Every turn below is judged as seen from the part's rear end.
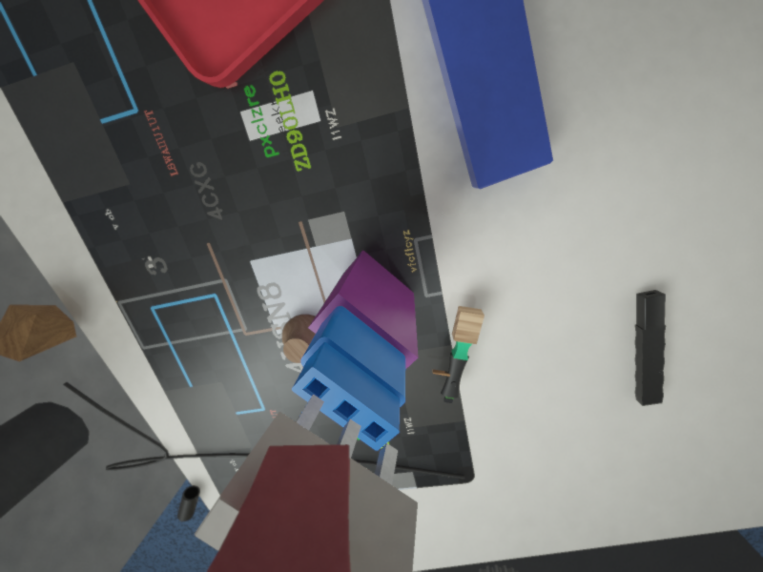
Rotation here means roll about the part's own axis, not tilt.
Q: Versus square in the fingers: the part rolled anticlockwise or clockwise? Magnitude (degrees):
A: 32° clockwise

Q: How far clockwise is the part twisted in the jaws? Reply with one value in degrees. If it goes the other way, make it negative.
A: 32
